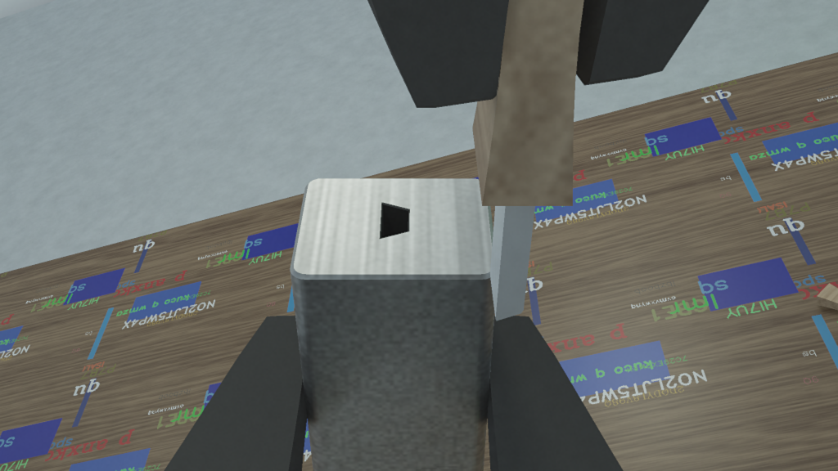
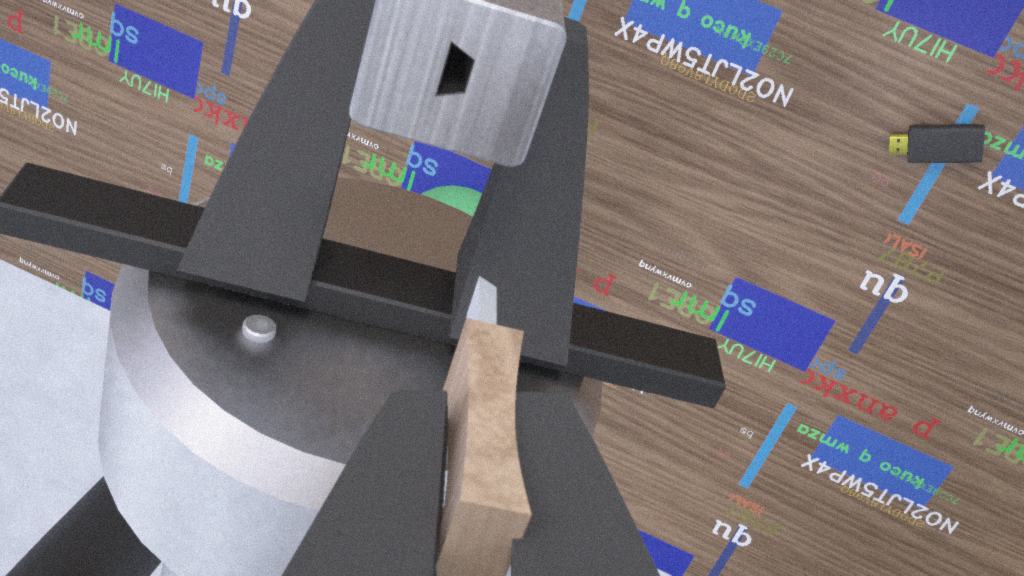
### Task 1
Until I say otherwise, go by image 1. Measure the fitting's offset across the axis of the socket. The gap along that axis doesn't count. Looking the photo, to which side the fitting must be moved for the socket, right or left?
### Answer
Left

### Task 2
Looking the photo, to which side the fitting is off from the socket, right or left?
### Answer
Right

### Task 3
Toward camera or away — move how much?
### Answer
23.9 mm away from the camera.
